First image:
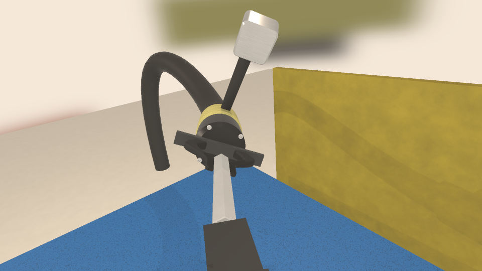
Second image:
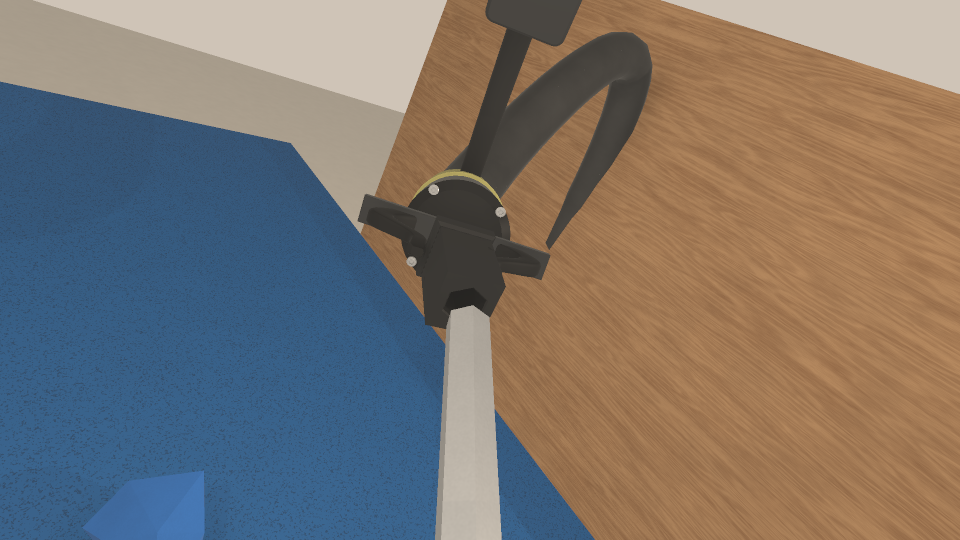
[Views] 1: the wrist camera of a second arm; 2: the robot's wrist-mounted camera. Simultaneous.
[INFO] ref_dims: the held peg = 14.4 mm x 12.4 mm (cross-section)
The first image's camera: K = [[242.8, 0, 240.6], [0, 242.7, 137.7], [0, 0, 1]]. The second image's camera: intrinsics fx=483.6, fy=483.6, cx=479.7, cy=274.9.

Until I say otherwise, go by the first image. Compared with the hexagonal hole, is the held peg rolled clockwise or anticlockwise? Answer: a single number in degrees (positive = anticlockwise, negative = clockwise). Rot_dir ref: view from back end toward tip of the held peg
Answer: 8
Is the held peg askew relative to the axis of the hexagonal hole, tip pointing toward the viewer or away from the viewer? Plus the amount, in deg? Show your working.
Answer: Tip at [224, 228]
50 mm back along its center line: [222, 184]
If it were straight, that would be at [214, 180]
The difference has a component of 4.9 px away from the viewer
At about 1.22 px/mm, that's 4.9 / 1.22 = 4.0 mm
Its back end leans asin(4.0 / 50) = 5° that way, so its tip points toward the viewer
=> 5 degrees toward
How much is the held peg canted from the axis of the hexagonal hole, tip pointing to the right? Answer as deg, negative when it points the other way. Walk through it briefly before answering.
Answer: Tip at [224, 228]
50 mm back along its center line: [222, 184]
If it were straight, that would be at [214, 180]
The difference has a component of 6.7 px to the right
At about 1.41 px/mm, that's 6.7 / 1.41 = 4.8 mm
Its back end leans asin(4.8 / 50) = 6° that way, so its tip points to the left
=> -6
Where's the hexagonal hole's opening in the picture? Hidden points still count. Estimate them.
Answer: [226, 239]
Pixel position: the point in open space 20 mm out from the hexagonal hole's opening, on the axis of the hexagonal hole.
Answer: [221, 214]
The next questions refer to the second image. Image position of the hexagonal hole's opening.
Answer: [464, 305]
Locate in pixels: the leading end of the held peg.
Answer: [467, 321]
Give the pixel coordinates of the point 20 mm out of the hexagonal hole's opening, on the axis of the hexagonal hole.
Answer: [472, 346]
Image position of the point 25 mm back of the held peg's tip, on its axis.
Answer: [467, 380]
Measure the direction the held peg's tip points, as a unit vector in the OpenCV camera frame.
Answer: [-0.02, -0.59, 0.81]
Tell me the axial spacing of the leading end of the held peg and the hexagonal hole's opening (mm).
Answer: 8.0
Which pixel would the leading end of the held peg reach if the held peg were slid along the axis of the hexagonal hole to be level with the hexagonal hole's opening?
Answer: [464, 305]
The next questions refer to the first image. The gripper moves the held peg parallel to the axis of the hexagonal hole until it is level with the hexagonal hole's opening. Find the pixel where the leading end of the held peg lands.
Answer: [226, 239]
